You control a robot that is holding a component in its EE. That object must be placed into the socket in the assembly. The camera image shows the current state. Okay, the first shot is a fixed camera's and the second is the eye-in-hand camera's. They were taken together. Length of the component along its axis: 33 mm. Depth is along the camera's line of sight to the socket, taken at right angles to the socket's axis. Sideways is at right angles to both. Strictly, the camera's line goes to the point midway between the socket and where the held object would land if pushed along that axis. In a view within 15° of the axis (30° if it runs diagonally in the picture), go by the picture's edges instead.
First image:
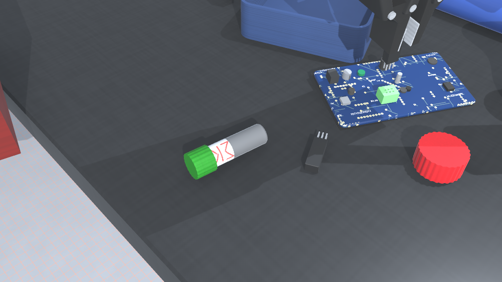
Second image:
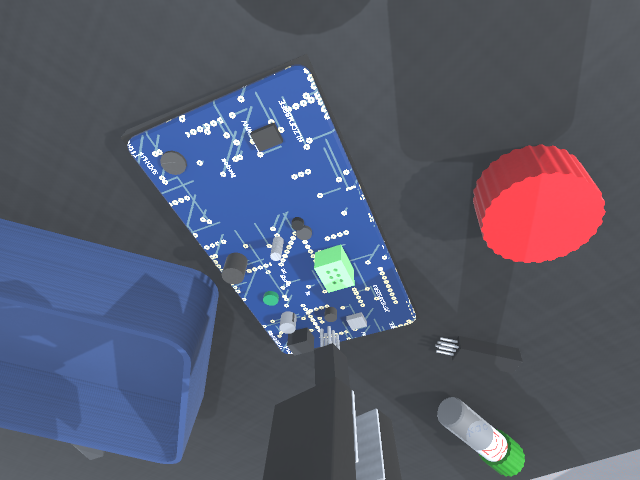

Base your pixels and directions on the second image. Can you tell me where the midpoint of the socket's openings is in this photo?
[334, 276]
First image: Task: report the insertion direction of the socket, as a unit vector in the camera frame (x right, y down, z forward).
[-0.03, 0.64, 0.77]
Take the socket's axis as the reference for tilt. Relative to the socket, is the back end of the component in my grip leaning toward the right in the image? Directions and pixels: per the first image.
No
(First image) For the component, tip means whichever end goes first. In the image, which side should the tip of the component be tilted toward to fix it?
Left
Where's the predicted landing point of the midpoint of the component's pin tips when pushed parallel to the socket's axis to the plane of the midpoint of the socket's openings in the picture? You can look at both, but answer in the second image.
[330, 288]
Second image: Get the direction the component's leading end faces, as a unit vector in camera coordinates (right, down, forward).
[-0.04, -0.67, 0.74]
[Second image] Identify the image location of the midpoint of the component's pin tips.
[329, 332]
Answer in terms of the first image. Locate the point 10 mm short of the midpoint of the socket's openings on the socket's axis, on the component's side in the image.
[392, 79]
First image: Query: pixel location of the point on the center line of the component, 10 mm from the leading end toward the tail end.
[390, 56]
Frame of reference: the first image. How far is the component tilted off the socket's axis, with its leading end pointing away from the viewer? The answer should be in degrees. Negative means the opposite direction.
5
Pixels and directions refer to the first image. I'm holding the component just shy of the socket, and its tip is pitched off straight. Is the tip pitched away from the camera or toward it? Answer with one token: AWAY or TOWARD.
AWAY
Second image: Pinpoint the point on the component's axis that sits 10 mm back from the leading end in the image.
[331, 362]
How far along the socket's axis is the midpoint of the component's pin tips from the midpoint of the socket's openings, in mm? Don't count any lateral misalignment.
18.8 mm
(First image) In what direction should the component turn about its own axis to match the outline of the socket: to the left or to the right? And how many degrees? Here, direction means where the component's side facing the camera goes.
left, 7°
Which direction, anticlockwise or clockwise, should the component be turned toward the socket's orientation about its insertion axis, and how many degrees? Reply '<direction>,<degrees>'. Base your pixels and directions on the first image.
clockwise,7
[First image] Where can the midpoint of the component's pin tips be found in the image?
[388, 67]
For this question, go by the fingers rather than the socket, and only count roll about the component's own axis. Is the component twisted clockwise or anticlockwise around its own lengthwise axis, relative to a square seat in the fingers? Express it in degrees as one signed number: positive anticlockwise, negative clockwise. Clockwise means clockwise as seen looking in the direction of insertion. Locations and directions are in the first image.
-9
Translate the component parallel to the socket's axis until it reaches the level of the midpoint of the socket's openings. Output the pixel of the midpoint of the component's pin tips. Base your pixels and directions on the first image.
[381, 88]
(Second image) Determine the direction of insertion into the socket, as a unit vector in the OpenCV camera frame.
[0.03, -0.60, 0.80]
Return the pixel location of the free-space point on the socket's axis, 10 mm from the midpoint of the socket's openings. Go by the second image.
[334, 299]
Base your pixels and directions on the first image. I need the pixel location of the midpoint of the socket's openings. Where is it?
[388, 90]
